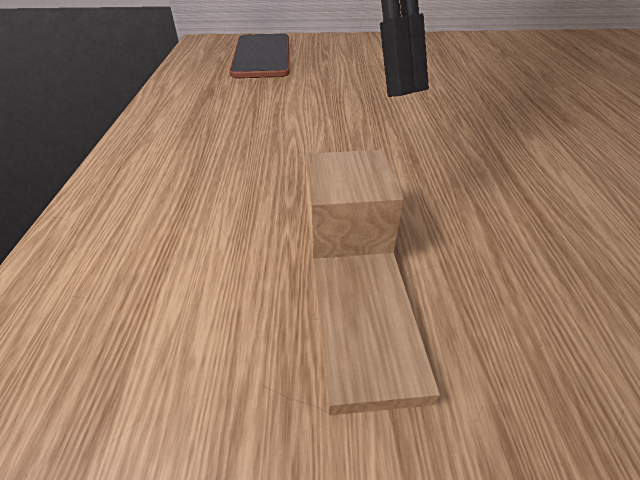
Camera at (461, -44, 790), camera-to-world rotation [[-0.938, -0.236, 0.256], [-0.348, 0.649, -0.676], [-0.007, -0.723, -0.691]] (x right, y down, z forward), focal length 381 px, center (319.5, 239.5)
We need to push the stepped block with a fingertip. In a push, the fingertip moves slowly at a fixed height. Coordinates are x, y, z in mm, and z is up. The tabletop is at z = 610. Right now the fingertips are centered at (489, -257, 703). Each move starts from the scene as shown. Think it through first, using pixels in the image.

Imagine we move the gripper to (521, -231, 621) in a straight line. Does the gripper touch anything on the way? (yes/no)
Path of the gripper's tip: (408, 93) to (334, 221)
Height above the table: 93 mm to 11 mm
After 43 mm, a finger hits the stepped block at (367, 158).
Answer: yes

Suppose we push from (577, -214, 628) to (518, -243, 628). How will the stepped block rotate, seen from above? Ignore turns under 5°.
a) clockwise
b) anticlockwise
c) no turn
Center of mass: (352, 235)
Path: (248, 209) to (344, 203)
Looking along the push, its line passes 35 mm left of the center of mass.
Pushing on the left turns it clockwise.
Answer: a

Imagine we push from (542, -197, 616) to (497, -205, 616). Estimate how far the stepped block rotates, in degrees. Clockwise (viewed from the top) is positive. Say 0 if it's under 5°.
Center of mass: (352, 235)
Path: (286, 252) to (357, 260)
Looking along the push, its line passes 7 mm right of the center of mass.
Pushing on the right turns it counterclockwise.
Answer: -20
